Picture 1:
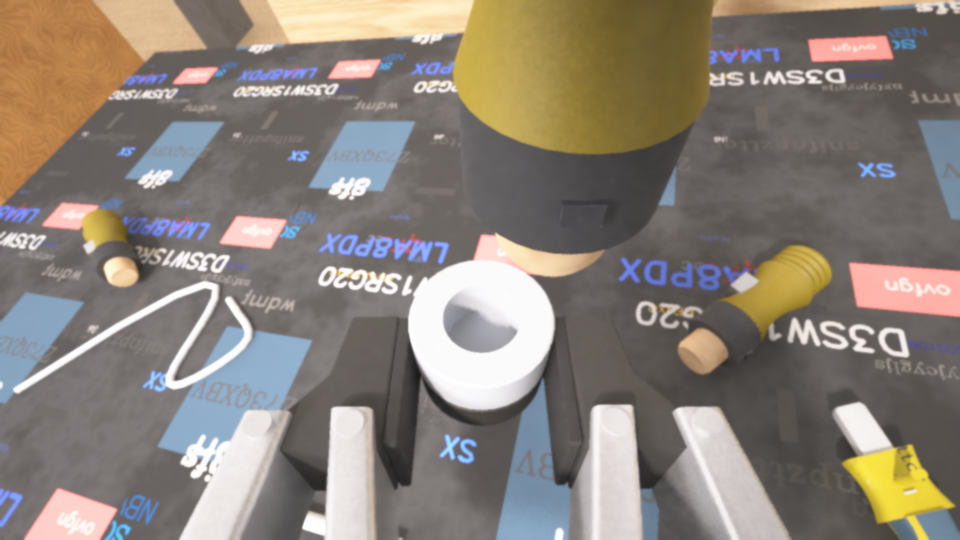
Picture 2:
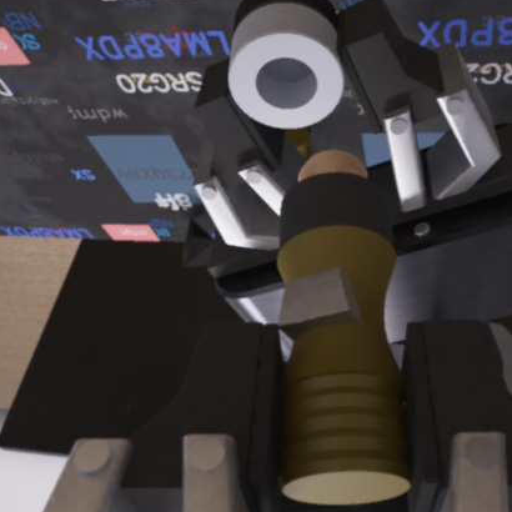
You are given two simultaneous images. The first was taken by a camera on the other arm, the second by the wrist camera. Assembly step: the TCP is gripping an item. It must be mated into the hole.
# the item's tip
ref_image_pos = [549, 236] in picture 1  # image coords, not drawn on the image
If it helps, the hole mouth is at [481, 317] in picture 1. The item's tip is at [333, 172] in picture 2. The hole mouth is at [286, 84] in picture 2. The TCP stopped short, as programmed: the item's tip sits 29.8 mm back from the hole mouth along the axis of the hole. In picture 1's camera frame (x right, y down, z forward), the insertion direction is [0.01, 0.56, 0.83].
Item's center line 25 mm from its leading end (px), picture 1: [579, 62]
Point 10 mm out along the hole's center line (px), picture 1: [481, 289]
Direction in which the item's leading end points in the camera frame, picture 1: [0.02, 0.56, 0.83]
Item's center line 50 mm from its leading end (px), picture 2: [342, 386]
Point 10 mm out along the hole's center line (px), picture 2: [286, 111]
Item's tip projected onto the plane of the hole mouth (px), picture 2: [328, 85]
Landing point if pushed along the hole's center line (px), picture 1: [531, 338]
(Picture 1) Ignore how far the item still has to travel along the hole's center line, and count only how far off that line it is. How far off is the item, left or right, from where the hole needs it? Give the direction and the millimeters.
9.8 mm right
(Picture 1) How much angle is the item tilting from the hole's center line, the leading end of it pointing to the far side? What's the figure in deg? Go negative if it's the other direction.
0
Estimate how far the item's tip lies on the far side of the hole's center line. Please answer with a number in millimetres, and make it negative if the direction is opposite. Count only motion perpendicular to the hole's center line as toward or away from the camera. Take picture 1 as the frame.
-3.6
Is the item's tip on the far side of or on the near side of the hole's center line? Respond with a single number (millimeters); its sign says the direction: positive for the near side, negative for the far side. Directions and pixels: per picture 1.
3.6
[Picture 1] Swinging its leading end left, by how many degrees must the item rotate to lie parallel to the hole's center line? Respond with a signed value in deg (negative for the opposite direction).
0
